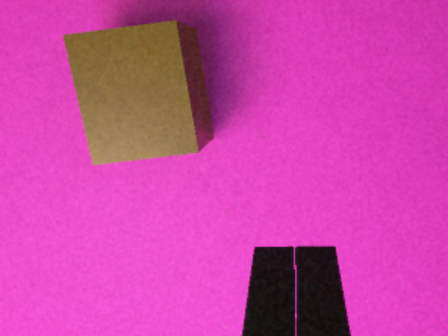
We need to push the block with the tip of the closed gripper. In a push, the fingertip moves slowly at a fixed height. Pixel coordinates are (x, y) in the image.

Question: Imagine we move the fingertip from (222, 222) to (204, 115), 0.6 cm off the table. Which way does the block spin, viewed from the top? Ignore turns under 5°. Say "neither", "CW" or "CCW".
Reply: CCW
